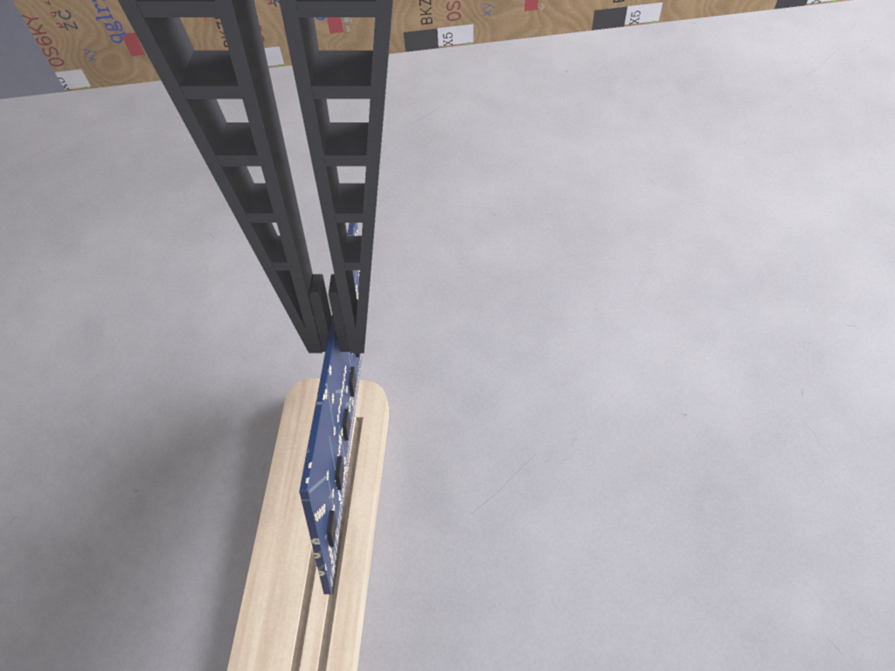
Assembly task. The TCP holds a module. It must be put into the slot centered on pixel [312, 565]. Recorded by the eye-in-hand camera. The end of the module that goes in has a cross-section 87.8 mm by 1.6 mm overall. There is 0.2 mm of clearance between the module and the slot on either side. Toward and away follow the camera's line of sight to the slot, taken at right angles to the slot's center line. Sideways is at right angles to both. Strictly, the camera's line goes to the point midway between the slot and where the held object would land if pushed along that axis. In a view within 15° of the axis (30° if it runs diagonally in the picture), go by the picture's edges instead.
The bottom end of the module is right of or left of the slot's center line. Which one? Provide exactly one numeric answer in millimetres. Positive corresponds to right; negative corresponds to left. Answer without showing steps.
23.5
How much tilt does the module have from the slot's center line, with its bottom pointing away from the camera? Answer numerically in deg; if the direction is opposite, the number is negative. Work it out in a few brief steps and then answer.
Bottom at [349, 433]
30 mm back along its center line: [336, 347]
If it were straight, that would be at [328, 374]
The difference has a component of 22.6 px farther from the camera
At about 3.78 px/mm, that's 22.6 / 3.78 = 6.0 mm
Its rear end leans asin(6.0 / 30) = 12° that way, so its bottom points closer to the camera
=> -12
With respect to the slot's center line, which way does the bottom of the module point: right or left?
Left
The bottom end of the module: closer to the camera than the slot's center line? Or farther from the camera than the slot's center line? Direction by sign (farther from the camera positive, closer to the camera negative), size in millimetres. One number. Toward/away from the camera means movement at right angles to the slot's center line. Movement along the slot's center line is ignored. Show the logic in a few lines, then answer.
Bottom at [349, 433], slot at [312, 565]
Gap along the axis ≈ 25.9 mm
Pushed straight in, it lands at [363, 472]
Its miss has a component of 56.9 px farther from the camera
Scale that way ≈ 3.42 px/mm
Offset = 56.9 / 3.42 = 16.6 mm
=> 16.6
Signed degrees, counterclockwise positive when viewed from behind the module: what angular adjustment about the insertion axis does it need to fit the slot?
-4
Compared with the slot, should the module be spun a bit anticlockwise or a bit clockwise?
clockwise
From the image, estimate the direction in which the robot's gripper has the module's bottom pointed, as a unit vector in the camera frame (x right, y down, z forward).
[0.00, 0.74, 0.67]
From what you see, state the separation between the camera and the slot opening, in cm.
20.6 cm
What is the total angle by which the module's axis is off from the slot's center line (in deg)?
15
